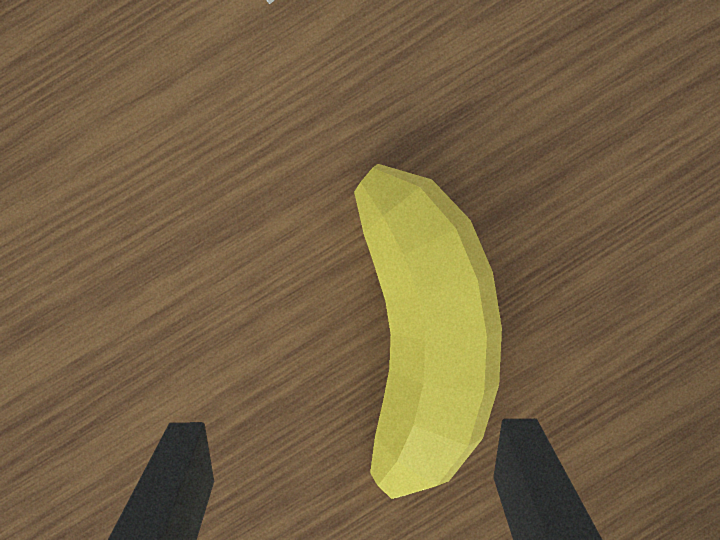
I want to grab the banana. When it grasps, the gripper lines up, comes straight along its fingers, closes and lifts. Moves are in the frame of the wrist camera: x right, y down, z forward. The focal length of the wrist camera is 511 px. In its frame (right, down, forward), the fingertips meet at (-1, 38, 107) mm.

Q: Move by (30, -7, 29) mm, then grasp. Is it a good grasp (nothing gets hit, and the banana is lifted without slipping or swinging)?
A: No

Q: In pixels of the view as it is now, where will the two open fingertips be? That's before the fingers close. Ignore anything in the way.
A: (357, 388) and (582, 385)

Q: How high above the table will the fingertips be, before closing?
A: 43 mm

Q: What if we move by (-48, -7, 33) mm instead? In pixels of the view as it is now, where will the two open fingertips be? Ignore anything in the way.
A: (70, 385) and (291, 382)
